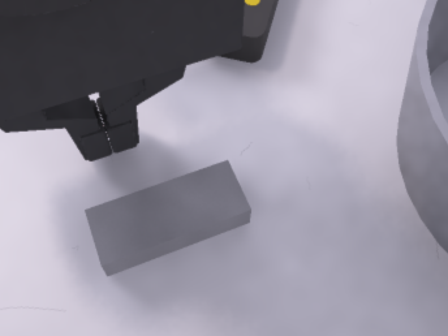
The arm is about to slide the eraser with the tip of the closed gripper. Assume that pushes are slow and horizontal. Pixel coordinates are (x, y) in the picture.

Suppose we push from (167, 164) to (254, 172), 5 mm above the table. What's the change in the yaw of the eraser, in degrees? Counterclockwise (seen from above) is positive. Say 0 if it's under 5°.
-17
